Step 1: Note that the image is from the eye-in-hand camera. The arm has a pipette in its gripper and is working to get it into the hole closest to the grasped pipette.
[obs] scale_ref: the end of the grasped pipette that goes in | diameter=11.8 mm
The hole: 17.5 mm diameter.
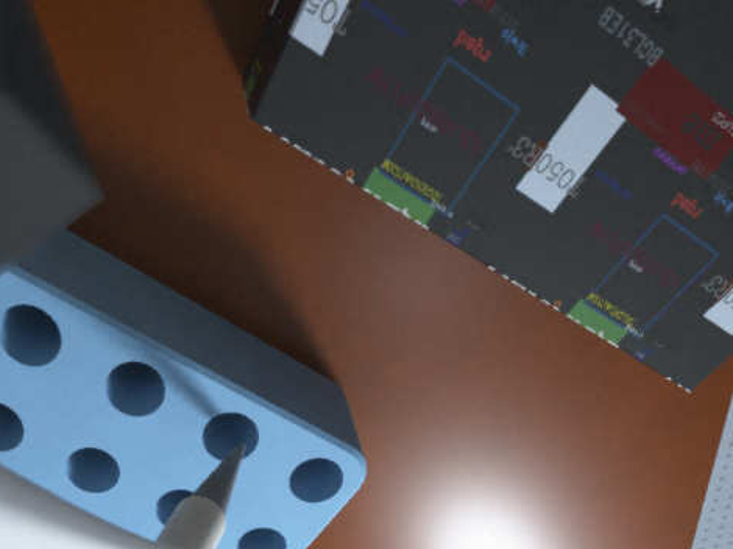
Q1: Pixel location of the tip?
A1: (241, 445)
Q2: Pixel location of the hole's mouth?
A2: (230, 437)
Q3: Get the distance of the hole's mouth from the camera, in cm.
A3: 20.8 cm
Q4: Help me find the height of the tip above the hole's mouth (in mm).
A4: 1.7 mm
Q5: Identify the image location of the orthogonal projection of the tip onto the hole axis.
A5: (230, 440)
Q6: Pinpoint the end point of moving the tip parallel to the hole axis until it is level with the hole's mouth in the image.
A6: (241, 442)
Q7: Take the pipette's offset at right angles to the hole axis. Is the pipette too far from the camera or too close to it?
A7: Too far from the camera, by 2.1 mm.
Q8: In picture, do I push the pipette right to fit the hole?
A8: No
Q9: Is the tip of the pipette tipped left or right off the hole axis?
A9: Right
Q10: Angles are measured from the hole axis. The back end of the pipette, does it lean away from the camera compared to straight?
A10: No
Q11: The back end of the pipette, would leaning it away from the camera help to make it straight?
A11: Yes
